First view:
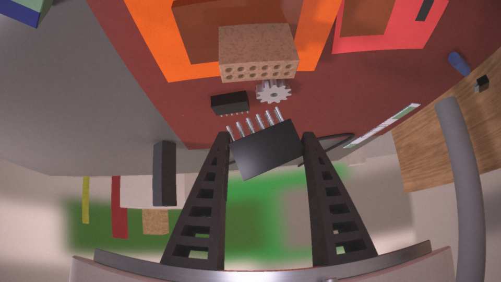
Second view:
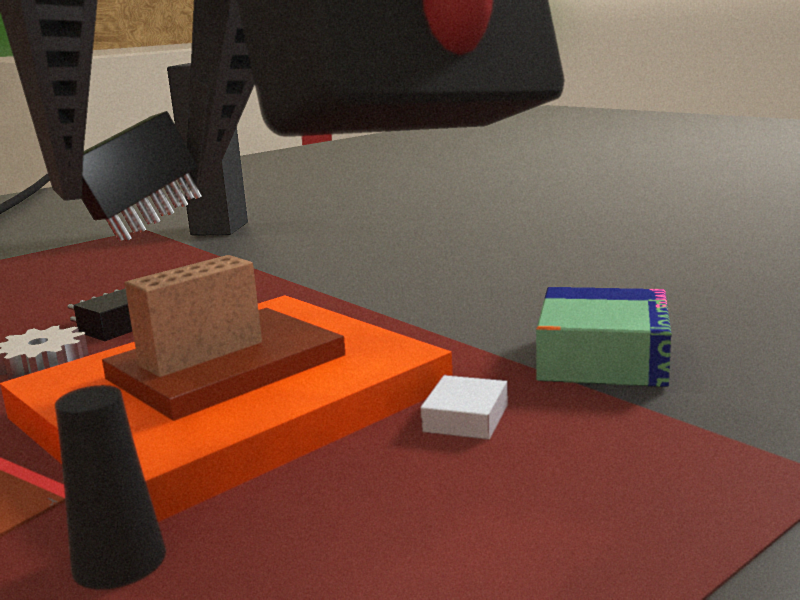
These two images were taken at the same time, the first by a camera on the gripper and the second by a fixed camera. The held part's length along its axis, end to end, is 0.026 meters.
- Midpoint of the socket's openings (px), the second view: (190, 271)
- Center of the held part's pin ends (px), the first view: (252, 117)
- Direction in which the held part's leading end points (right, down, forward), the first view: [-0.39, -0.91, 0.12]
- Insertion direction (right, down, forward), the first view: [-0.09, -0.94, 0.32]
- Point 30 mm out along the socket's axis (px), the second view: (174, 164)

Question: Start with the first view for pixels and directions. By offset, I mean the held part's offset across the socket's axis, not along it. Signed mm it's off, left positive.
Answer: 5.7 mm
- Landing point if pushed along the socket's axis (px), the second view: (166, 255)
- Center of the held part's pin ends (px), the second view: (160, 218)

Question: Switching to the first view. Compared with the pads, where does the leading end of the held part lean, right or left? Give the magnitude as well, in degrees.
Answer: Left, 23 deg

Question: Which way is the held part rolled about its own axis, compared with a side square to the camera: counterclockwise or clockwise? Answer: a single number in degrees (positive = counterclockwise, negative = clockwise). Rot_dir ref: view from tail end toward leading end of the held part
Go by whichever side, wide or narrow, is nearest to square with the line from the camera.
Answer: -9
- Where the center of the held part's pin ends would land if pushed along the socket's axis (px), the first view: (250, 97)
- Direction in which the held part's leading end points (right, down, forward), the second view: [0.40, 0.84, 0.36]
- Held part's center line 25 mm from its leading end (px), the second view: (117, 141)
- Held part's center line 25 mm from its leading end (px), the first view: (272, 164)

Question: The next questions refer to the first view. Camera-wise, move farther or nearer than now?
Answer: Nearer

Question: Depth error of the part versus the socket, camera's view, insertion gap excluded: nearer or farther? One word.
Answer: farther

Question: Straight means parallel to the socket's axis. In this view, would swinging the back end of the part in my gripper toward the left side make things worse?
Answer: No

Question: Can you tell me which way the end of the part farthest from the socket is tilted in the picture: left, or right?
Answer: Right
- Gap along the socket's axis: 11.6 mm

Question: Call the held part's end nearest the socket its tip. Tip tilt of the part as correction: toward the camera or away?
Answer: As correction, the tip should be tilted 12° away from the camera.
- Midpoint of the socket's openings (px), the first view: (259, 71)
